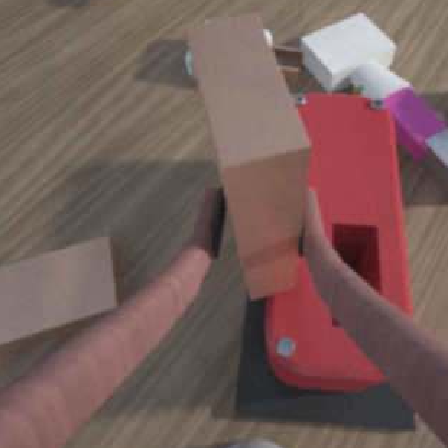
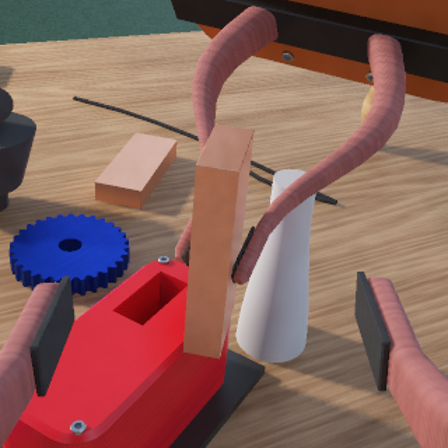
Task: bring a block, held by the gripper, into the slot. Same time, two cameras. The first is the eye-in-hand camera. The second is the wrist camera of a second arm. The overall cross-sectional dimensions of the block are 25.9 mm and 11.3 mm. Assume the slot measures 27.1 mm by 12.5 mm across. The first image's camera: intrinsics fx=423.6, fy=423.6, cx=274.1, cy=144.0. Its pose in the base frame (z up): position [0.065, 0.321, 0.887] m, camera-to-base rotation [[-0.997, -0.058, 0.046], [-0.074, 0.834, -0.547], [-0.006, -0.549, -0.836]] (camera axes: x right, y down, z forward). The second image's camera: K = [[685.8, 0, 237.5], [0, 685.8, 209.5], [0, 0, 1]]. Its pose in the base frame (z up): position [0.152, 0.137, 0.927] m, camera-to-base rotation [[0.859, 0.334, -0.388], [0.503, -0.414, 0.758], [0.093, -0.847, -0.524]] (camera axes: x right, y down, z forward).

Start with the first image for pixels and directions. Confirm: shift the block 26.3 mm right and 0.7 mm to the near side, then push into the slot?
Not yet. Turn the block 20.7° clockwise, as seen from its rear end. Then make that move, and guide it straight in.
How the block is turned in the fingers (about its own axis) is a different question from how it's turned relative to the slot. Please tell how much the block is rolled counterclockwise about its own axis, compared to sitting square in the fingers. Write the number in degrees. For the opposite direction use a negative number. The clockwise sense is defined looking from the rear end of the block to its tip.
15.6
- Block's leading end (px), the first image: [258, 245]
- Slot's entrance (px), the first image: [356, 273]
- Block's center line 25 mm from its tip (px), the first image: [254, 205]
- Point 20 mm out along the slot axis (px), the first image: [370, 246]
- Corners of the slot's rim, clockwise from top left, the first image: [332, 223], [377, 226], [383, 330], [332, 326]
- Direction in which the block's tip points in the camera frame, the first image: [0.01, 0.55, 0.84]
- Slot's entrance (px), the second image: [152, 296]
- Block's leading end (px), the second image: [209, 328]
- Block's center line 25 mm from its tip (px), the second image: [215, 265]
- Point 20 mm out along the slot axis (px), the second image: [153, 249]
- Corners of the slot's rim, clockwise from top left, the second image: [112, 310], [160, 271], [189, 284], [142, 325]
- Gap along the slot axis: 3.0 mm
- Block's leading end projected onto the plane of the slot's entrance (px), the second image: [209, 334]
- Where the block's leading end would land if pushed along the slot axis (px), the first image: [259, 249]
